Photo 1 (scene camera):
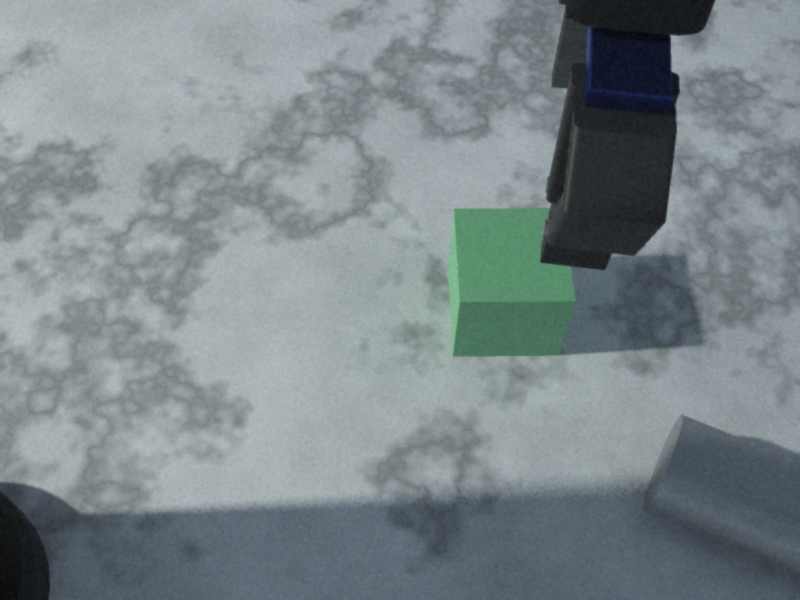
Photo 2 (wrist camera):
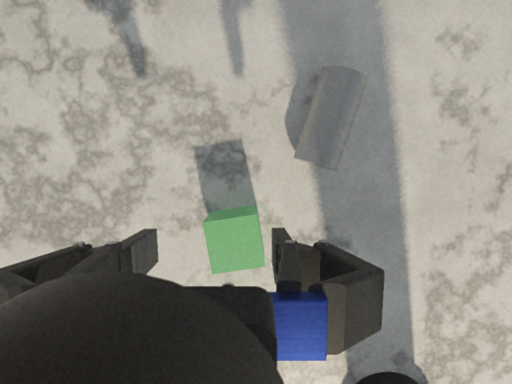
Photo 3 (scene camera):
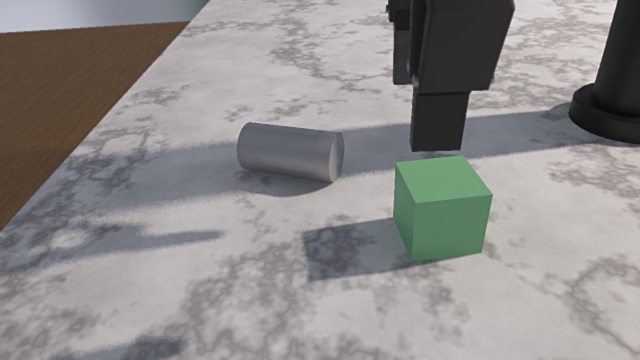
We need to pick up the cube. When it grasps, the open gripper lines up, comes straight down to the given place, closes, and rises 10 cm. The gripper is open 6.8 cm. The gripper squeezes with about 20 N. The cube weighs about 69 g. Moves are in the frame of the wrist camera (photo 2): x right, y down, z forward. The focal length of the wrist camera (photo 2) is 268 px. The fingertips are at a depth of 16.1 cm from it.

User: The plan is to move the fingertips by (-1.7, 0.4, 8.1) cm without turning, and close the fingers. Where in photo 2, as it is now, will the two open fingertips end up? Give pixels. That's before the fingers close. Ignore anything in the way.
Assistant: (172, 232) and (247, 231)

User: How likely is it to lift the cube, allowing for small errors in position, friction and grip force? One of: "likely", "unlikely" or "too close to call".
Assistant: unlikely

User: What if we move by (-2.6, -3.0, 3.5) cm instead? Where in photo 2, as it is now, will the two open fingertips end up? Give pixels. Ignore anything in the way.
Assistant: (140, 194) and (233, 193)

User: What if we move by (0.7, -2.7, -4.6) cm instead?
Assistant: (135, 202) and (294, 201)
